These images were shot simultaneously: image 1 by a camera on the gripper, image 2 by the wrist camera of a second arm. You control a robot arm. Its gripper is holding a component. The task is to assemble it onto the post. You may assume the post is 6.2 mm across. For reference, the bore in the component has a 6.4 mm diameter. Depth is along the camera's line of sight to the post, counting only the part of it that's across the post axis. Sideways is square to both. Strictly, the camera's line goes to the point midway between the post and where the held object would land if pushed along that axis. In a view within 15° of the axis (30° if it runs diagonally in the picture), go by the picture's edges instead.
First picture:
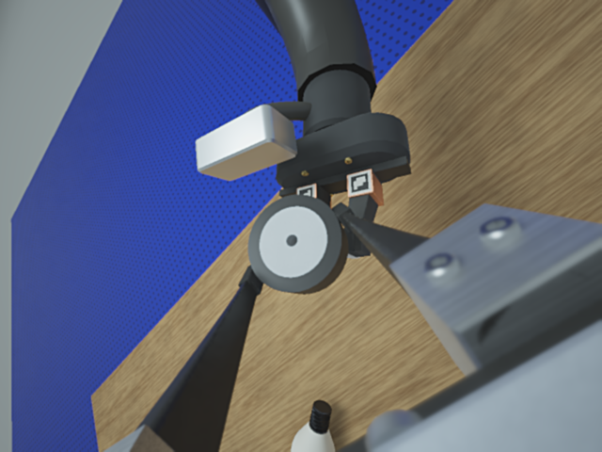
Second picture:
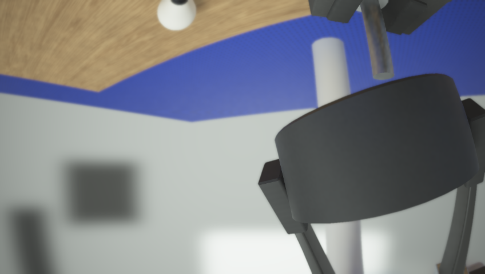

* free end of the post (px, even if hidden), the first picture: (321, 244)
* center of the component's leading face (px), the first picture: (305, 249)
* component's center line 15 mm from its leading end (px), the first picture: (295, 243)
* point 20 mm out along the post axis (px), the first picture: (303, 241)
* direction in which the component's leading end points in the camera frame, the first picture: [0.33, 0.31, 0.89]
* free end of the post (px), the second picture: (383, 76)
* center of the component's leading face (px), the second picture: (365, 113)
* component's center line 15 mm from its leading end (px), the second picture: (380, 169)
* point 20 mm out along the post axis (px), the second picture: (389, 151)
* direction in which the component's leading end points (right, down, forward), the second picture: [-0.21, -0.95, 0.21]
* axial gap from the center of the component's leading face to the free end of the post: 10 mm
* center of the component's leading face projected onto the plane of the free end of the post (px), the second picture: (362, 77)
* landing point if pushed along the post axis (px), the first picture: (313, 250)
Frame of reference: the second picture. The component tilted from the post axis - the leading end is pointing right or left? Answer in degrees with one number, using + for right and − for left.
-15
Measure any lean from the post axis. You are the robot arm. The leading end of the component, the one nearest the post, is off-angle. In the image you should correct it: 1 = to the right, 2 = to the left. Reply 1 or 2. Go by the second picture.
1
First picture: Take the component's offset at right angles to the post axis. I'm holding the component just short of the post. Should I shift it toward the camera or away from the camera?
I should shift it toward the camera.
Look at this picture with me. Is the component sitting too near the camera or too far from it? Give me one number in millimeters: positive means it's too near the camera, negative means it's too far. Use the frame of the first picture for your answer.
-5 mm
